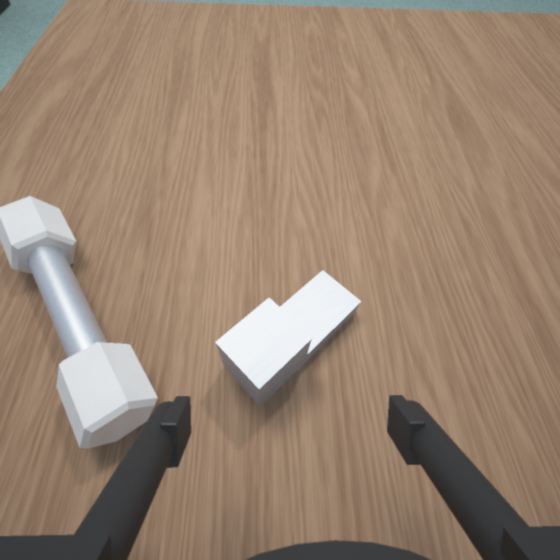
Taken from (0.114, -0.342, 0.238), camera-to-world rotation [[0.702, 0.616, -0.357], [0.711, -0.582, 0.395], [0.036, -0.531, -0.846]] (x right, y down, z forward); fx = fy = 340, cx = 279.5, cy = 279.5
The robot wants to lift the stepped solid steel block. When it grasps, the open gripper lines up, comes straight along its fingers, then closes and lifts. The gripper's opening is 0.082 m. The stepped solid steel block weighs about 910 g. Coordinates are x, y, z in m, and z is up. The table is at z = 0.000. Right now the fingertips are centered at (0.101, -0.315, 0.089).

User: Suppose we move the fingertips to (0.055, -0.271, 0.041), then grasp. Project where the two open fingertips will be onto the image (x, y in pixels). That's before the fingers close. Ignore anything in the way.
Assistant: (217, 321) and (346, 322)

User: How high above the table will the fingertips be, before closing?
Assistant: 0.041 m

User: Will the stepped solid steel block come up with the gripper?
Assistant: No.
